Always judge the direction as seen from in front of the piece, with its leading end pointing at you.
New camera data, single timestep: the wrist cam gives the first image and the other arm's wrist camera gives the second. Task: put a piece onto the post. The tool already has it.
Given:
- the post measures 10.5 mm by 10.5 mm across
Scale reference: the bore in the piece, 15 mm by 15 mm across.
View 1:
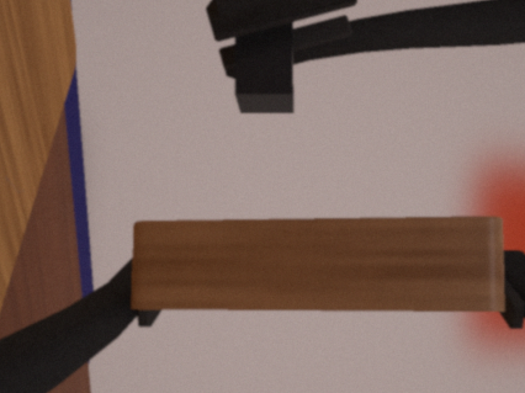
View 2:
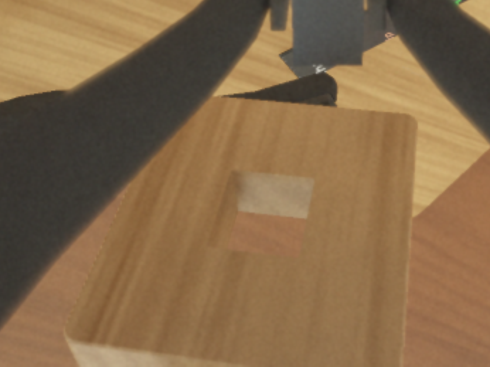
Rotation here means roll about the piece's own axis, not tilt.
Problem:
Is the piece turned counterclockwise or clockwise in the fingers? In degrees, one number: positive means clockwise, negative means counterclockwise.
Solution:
6
